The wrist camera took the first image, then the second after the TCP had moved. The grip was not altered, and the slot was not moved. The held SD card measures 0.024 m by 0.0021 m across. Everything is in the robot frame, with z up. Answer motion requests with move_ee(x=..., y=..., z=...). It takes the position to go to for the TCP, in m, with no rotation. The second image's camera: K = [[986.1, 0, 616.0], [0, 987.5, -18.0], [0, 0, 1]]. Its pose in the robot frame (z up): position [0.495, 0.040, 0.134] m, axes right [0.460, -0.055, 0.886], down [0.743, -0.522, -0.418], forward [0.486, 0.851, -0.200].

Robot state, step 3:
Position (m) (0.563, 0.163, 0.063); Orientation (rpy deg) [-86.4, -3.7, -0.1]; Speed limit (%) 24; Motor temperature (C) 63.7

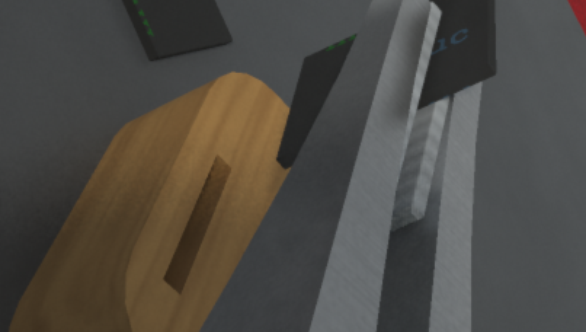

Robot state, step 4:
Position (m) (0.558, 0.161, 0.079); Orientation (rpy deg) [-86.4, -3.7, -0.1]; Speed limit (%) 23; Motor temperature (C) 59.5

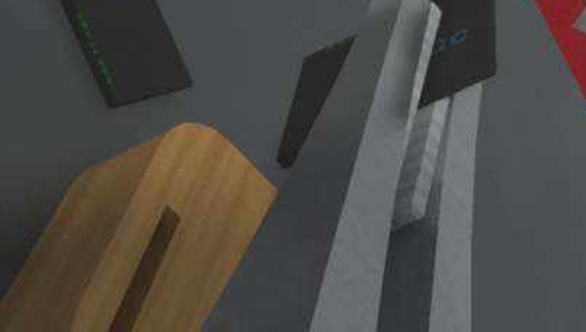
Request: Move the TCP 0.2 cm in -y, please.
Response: move_ee(x=0.558, y=0.159, z=0.079)
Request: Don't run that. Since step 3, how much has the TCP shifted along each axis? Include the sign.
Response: (-0.005, -0.002, 0.016)
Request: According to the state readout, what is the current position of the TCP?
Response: (0.558, 0.161, 0.079)
